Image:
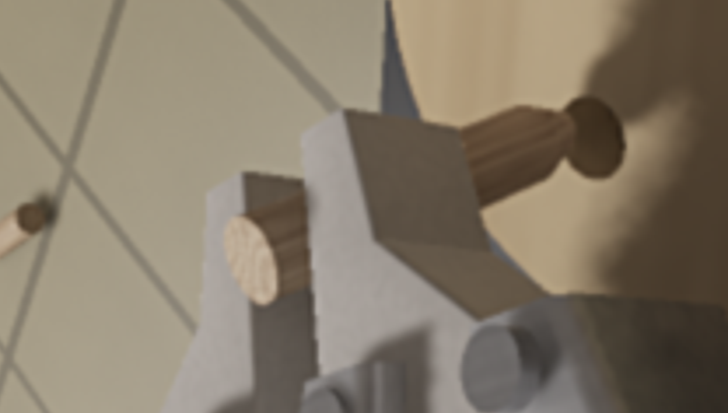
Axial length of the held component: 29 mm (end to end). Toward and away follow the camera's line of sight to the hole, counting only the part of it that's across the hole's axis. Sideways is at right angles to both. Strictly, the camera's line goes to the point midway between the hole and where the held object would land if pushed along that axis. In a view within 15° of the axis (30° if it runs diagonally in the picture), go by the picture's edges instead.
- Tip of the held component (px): x=563, y=128
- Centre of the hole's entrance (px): x=590, y=138
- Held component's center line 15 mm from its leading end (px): x=415, y=192
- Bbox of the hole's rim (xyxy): [557, 96, 625, 180]
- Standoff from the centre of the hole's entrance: 1.9 mm
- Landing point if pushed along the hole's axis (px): x=577, y=122
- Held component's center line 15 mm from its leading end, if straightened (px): x=431, y=184
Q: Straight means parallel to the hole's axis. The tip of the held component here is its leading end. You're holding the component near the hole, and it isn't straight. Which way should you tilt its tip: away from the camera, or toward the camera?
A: away
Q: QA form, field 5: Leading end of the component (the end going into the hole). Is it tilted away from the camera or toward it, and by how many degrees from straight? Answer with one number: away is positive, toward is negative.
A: -8°
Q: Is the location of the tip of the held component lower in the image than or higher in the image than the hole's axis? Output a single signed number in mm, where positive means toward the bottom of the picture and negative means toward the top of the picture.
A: -1.5
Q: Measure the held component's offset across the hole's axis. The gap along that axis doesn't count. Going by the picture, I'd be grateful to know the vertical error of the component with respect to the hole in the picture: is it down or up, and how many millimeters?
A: Up, 1.5 mm
